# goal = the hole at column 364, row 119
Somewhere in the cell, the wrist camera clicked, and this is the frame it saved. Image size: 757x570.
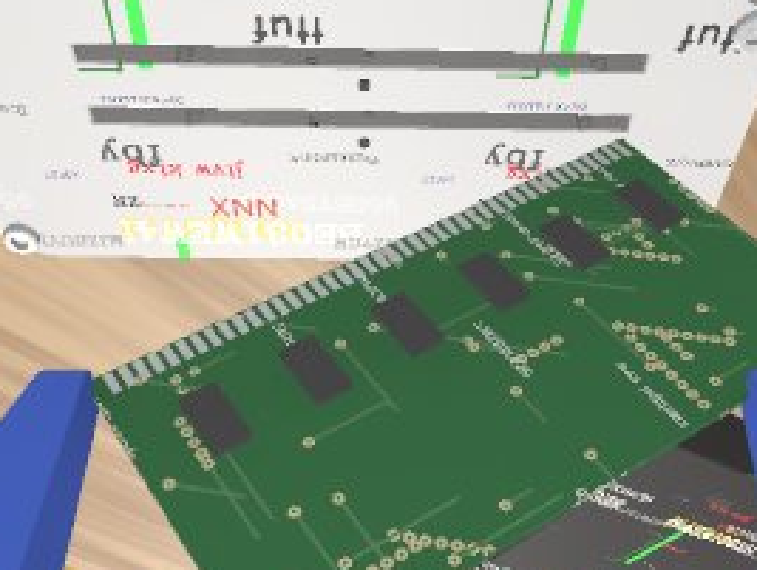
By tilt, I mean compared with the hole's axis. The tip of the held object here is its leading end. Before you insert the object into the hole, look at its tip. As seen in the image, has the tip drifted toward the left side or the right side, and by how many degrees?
The left side, 32 degrees
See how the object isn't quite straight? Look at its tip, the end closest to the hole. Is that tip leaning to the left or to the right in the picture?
Left
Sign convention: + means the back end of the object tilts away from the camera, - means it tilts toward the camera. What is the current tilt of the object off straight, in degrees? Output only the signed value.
-4
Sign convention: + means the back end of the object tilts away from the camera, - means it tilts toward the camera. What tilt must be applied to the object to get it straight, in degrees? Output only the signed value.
+4
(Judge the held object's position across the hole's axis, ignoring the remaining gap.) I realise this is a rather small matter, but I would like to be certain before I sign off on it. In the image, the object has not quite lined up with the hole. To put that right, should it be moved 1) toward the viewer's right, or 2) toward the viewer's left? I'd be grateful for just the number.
2
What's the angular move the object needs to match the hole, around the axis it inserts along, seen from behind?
2 degrees clockwise
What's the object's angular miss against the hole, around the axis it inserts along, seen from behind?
2 degrees counterclockwise
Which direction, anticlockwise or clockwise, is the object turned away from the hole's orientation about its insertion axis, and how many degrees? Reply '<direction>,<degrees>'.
anticlockwise,2
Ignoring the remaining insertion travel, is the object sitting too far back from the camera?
No.
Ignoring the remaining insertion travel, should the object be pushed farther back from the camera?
Yes.
